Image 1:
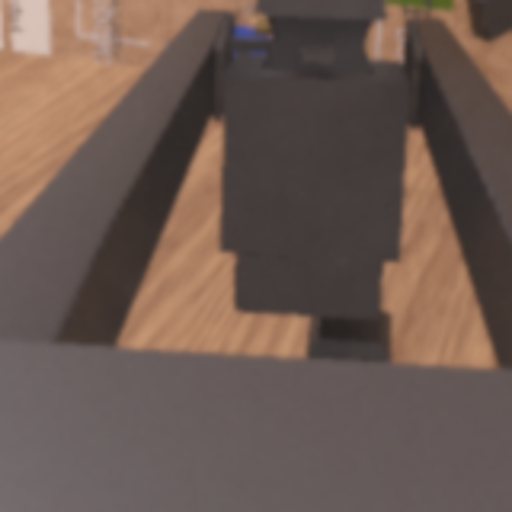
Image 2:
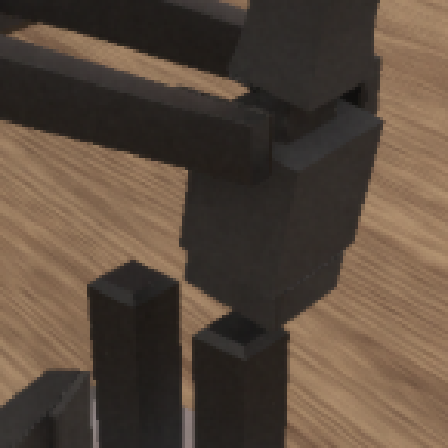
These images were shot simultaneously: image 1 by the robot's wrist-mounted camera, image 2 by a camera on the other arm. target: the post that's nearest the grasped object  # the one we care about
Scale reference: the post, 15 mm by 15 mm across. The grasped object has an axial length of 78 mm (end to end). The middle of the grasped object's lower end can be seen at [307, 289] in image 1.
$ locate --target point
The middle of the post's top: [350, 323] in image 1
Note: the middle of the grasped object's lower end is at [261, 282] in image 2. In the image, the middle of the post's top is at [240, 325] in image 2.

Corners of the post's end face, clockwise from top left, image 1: [321, 304], [381, 309], [381, 343], [317, 338]
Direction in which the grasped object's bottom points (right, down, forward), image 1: [-0.04, 0.99, 0.13]
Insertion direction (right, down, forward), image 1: [-0.03, 0.95, 0.30]
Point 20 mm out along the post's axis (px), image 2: [241, 243]
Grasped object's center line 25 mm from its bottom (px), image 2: [279, 184]
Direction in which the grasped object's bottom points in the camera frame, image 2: [-0.16, 0.73, 0.66]
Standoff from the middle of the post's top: 6.8 mm
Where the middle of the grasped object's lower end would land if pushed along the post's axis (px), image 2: [260, 309]
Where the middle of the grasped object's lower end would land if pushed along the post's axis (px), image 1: [306, 323]

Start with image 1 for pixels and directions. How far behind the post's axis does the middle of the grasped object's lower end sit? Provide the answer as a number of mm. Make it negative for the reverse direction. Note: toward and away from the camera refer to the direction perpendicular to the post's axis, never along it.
-0.8

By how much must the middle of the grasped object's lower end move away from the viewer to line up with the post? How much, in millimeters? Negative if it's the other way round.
+0.8

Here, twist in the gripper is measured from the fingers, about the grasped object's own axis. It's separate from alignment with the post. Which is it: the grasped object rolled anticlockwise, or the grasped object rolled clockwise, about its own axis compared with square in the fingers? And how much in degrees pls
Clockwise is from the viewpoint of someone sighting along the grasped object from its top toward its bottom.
0°

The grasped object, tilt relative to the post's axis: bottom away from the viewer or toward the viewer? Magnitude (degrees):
10° toward

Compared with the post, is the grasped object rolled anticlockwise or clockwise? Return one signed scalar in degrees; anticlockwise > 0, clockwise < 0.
+3

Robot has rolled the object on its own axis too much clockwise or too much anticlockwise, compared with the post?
anticlockwise
